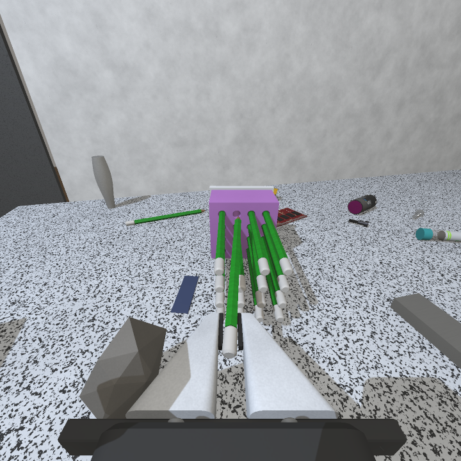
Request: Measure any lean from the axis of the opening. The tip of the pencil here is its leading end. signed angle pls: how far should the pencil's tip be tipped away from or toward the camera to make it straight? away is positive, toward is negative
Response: +3.3°
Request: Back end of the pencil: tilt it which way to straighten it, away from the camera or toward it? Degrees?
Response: Toward the camera, 3.3°
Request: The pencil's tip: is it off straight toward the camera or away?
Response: Toward, by 3.3°.
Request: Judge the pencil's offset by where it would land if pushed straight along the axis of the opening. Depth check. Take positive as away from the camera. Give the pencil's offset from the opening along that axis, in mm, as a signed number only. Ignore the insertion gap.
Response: -5.9
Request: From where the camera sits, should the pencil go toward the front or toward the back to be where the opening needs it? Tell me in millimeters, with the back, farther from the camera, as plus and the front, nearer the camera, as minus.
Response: +5.9 mm
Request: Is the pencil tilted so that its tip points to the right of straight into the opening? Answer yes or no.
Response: yes
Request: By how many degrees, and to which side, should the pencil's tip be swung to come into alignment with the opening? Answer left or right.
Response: 4.7 degrees, left
